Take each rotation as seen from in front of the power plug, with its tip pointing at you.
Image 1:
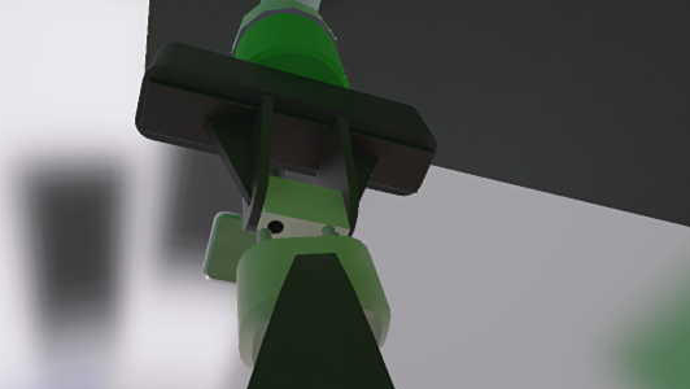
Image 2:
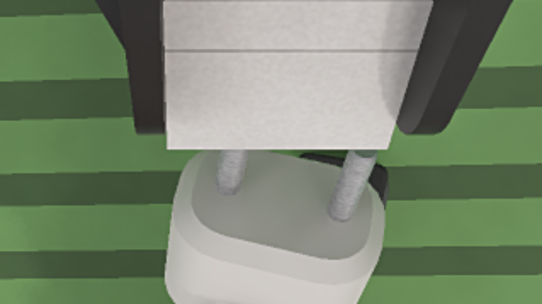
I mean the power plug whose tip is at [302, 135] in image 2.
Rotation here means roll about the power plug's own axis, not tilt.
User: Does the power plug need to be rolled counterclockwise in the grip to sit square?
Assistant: no
